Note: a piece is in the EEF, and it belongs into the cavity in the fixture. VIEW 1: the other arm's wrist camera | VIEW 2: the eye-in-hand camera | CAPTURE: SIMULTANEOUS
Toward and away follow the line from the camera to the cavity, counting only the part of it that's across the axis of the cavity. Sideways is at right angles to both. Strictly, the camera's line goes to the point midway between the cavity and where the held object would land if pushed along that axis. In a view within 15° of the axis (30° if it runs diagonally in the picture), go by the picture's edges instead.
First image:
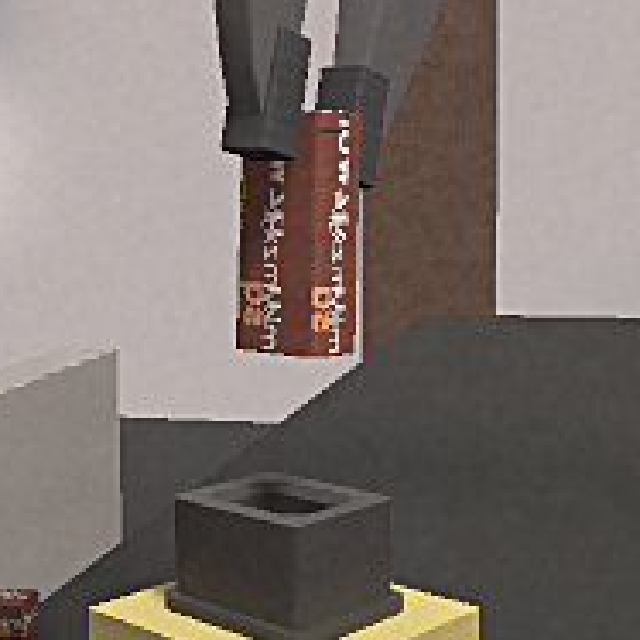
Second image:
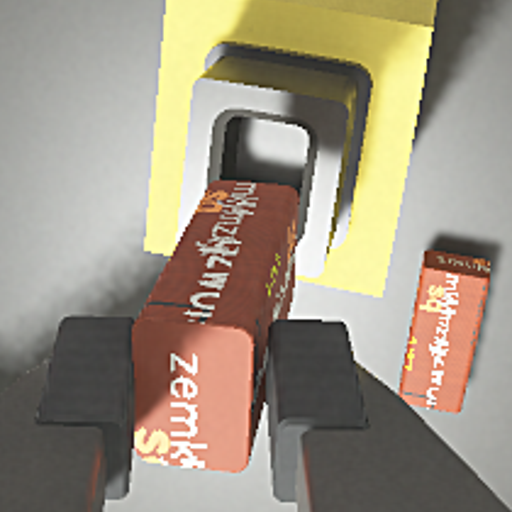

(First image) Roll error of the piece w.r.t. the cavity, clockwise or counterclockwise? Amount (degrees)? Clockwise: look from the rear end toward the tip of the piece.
counterclockwise, 5°

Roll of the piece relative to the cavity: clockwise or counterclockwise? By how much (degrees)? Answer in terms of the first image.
counterclockwise, 5°

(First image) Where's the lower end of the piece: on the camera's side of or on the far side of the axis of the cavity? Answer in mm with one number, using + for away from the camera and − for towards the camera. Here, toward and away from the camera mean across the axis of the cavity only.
2.5

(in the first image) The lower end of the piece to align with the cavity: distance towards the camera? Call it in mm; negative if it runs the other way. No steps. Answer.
2.5

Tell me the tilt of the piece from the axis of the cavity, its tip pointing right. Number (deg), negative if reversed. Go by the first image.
-2

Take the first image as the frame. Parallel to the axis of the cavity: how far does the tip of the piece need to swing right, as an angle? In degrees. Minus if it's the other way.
2

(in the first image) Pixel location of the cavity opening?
(281, 497)

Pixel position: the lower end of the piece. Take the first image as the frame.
(295, 350)

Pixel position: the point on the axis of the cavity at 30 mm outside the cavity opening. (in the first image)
(279, 323)

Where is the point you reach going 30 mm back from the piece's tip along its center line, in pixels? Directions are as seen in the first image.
(299, 176)

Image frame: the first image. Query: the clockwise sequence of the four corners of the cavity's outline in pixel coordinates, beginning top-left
(216, 495), (270, 481), (348, 498), (295, 514)

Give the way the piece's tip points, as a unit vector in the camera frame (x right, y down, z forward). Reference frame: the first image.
[-0.03, 1.00, 0.07]

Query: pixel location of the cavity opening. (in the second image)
(259, 179)

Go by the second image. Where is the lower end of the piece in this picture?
(251, 243)

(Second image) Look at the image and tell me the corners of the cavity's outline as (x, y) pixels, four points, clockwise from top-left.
(224, 116), (309, 131), (292, 241), (212, 225)

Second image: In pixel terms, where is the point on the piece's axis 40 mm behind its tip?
(193, 394)

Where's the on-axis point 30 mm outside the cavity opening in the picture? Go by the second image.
(218, 251)

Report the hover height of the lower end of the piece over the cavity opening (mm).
25.0 mm

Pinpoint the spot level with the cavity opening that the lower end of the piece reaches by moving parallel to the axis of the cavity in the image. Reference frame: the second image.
(281, 184)

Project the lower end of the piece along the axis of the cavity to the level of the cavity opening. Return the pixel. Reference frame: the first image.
(296, 493)
